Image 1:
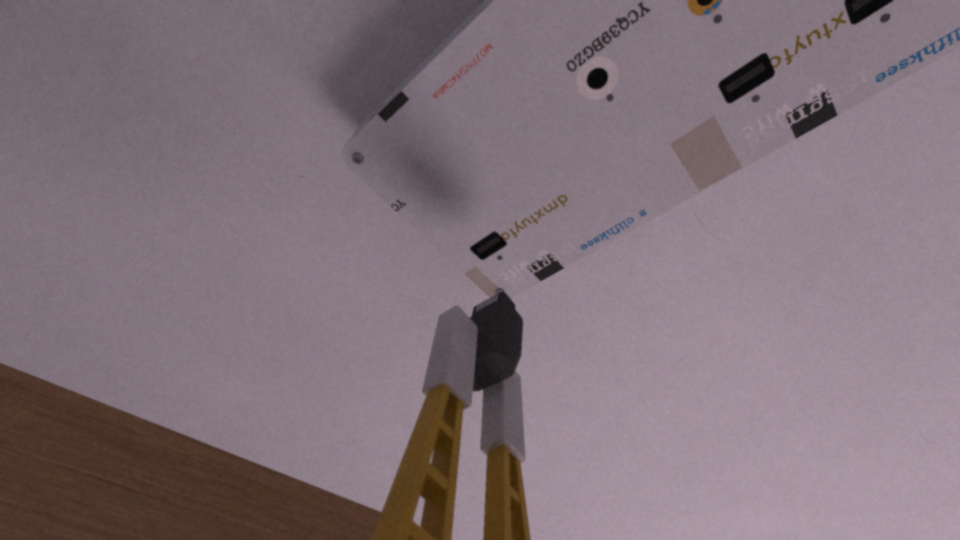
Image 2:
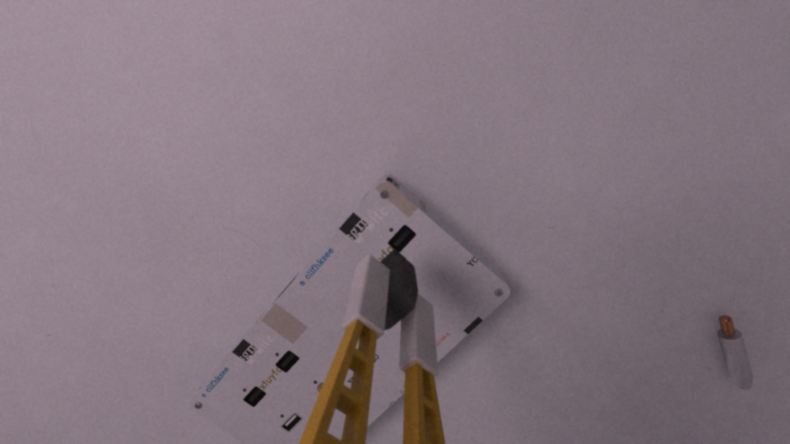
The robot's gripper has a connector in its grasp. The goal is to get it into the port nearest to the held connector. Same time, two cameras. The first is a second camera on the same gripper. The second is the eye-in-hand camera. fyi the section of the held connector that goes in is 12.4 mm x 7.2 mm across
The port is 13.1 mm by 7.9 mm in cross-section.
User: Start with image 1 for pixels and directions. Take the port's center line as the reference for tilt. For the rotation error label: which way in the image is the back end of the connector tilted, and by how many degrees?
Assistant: Left, 3.0°

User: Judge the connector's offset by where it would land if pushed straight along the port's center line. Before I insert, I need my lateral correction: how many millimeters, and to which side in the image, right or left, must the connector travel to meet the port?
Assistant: 3.9 mm, left

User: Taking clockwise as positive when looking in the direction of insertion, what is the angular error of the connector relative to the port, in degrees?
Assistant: 3.4°

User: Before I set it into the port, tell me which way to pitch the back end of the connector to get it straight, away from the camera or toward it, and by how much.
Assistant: Away from the camera by 8.2°

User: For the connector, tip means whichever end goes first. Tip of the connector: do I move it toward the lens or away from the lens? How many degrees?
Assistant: Toward the lens, 8.2°

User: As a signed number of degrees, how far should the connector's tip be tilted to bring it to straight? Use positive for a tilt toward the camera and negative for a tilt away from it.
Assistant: +8.2°
